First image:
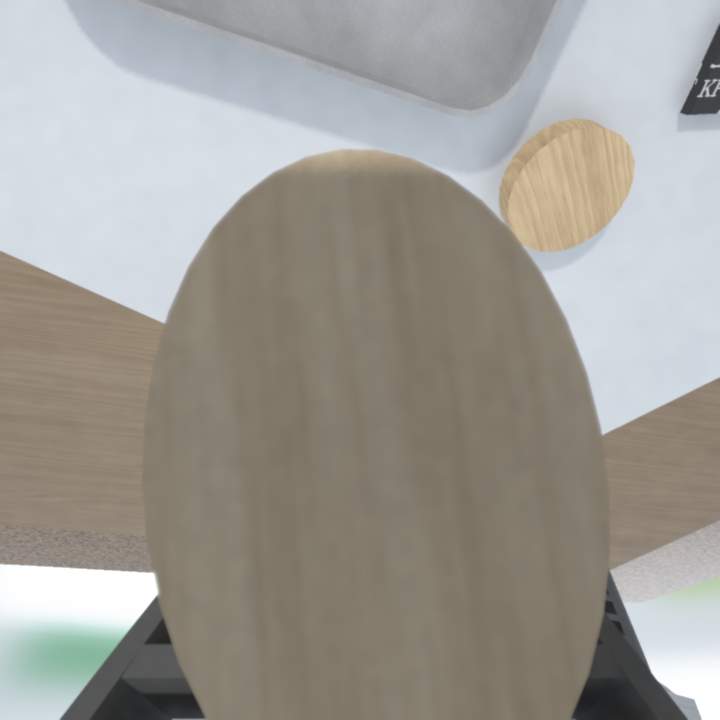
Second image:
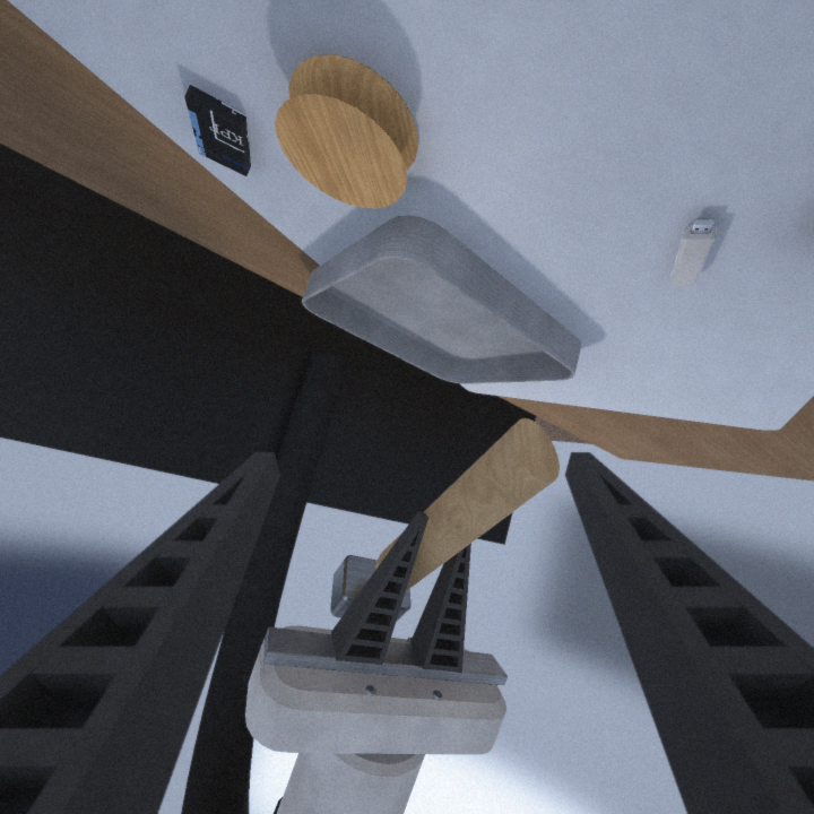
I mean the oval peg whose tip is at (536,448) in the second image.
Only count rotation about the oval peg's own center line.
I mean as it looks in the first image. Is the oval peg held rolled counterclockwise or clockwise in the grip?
counterclockwise
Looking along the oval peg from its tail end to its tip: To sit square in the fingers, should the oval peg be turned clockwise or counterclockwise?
clockwise
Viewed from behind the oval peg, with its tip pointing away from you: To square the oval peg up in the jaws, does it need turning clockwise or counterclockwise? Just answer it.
clockwise
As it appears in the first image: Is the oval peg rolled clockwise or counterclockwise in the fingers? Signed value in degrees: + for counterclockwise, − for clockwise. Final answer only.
6
